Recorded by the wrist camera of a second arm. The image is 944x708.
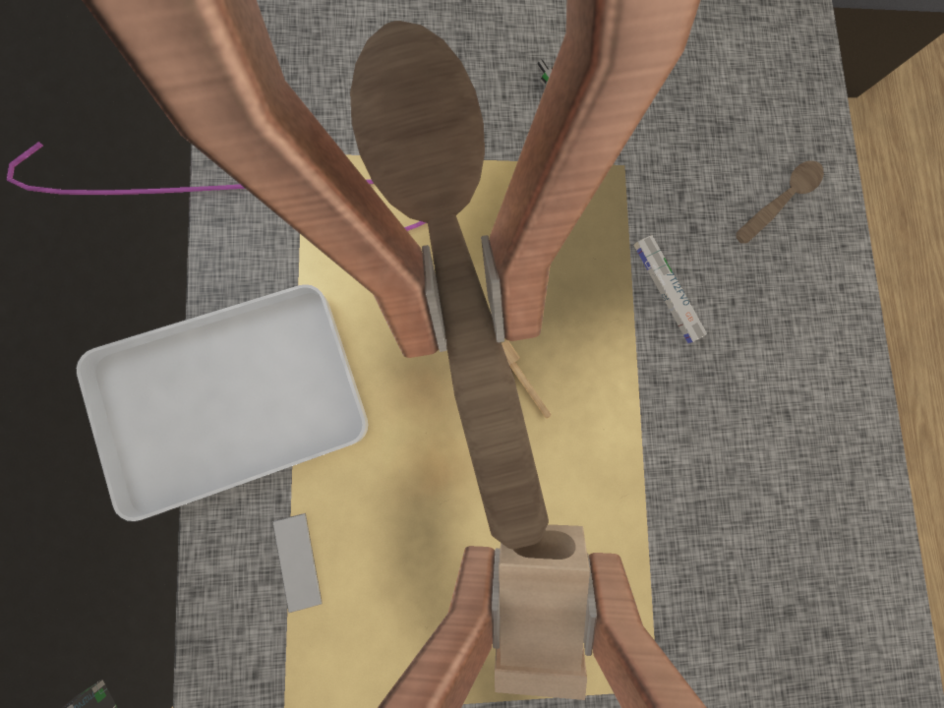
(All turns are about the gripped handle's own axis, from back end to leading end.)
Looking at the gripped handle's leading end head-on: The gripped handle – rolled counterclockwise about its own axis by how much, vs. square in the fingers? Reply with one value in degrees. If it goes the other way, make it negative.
1
